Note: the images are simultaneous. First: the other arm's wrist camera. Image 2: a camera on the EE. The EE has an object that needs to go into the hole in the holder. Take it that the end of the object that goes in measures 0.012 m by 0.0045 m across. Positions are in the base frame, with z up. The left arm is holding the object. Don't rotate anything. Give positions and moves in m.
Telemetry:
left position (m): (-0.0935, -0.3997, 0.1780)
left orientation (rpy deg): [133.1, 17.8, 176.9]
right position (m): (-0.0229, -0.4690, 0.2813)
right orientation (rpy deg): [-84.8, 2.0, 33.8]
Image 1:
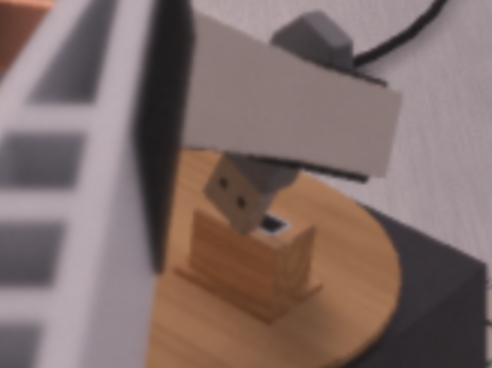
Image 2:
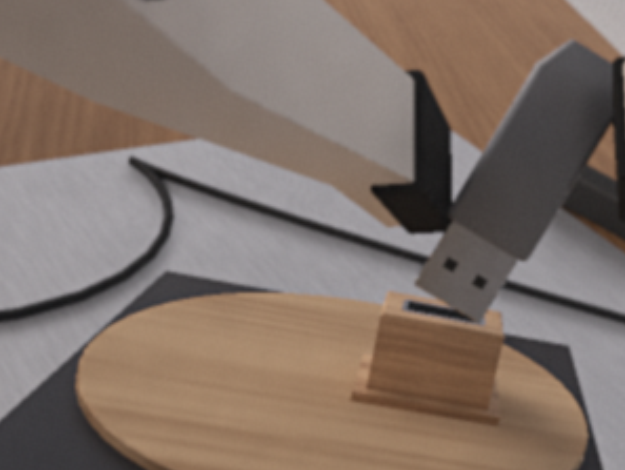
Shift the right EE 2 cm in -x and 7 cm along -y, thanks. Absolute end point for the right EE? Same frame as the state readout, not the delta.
(-0.0429, -0.5390, 0.2813)
